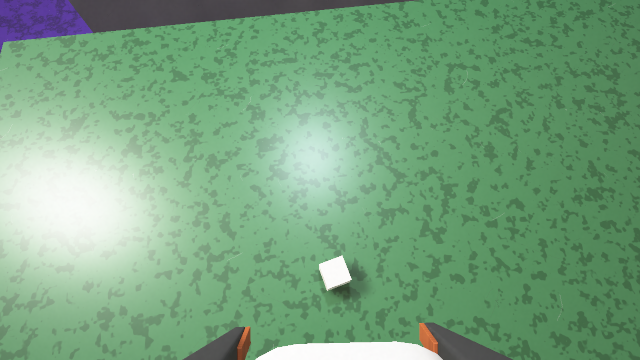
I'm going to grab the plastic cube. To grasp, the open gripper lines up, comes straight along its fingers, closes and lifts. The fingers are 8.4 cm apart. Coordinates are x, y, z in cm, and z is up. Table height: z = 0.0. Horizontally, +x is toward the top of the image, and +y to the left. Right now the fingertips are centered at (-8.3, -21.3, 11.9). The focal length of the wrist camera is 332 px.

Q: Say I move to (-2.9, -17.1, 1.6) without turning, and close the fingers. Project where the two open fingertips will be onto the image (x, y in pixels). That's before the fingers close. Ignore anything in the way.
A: (228, 259) and (327, 258)

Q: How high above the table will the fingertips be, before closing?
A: 1.6 cm

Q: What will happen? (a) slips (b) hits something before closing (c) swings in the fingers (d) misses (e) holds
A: b

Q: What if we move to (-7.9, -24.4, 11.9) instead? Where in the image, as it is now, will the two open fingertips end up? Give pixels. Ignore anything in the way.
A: (314, 325) and (480, 321)
